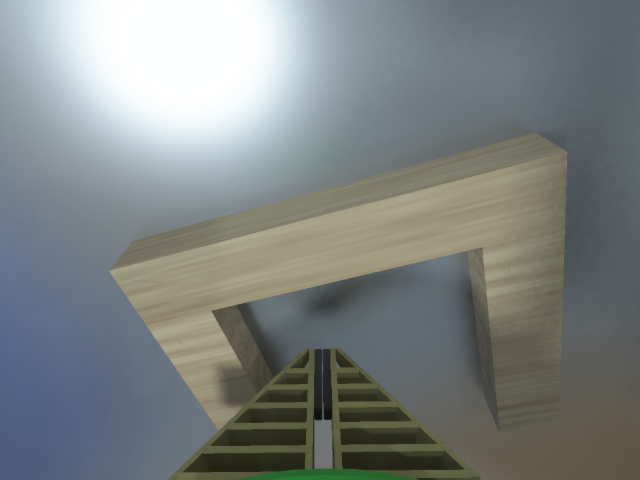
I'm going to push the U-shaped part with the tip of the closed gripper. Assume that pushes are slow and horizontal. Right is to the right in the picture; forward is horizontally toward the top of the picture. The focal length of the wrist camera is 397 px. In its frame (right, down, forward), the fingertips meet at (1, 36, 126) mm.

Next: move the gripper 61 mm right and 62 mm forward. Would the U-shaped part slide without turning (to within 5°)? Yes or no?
Yes
